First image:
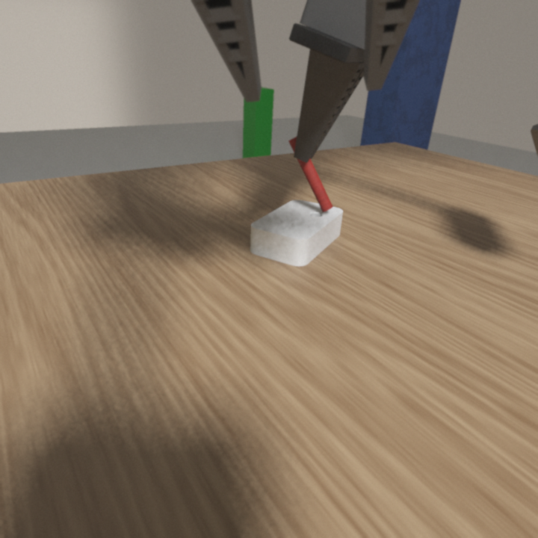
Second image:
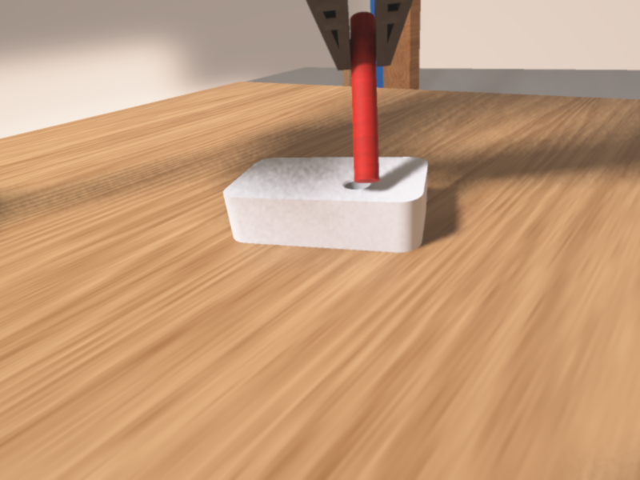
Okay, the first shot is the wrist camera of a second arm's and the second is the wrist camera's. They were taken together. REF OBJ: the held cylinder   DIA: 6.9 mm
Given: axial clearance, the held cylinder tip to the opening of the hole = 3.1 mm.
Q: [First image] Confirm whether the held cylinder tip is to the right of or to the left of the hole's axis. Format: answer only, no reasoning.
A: Right
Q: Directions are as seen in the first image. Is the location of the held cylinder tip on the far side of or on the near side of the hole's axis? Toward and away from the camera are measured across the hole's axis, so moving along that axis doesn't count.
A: Far side
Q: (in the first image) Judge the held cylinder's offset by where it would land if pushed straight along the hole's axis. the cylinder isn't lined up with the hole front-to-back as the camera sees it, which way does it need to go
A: forward, toward the camera
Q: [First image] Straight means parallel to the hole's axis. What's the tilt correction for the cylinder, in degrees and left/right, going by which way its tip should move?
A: 32° left
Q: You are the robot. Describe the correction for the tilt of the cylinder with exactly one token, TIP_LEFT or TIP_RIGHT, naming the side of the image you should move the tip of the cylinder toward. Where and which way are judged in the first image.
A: TIP_LEFT
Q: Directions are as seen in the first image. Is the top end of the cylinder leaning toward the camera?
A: No
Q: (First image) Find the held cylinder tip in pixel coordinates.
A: (327, 209)
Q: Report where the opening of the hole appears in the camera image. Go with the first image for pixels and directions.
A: (316, 214)
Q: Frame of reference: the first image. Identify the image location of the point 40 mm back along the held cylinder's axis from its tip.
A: (297, 146)
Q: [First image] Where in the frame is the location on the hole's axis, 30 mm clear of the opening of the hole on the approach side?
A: (321, 163)
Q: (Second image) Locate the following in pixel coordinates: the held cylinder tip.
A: (366, 181)
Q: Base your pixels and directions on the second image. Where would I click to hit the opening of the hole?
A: (356, 183)
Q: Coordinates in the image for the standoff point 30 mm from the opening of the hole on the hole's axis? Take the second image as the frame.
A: (350, 73)
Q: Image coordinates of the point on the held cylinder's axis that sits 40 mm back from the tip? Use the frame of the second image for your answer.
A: (362, 36)
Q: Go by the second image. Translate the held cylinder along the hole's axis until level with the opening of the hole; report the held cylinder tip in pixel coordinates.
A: (367, 191)
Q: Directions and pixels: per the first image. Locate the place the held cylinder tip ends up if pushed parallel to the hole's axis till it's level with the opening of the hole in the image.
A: (327, 214)
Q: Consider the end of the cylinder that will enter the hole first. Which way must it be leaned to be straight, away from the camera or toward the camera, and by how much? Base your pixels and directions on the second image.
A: Away from the camera, 32°
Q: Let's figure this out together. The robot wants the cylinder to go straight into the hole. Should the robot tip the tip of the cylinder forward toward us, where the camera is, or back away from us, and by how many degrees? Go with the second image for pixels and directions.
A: Back away from us, 32 degrees.
